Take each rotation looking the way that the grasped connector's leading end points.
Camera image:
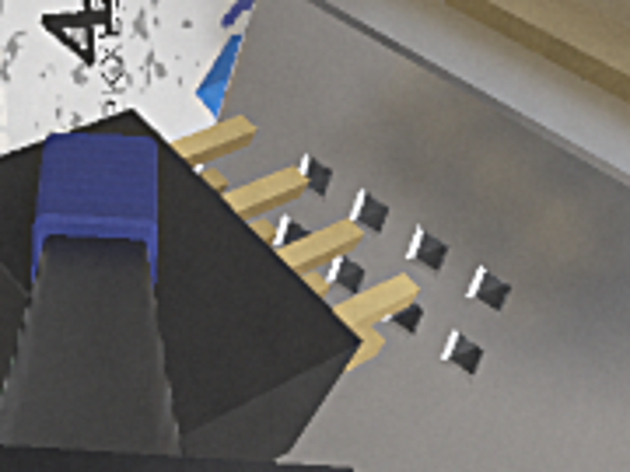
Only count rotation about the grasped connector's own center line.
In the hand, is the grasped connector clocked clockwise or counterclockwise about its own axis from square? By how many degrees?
clockwise, 24°
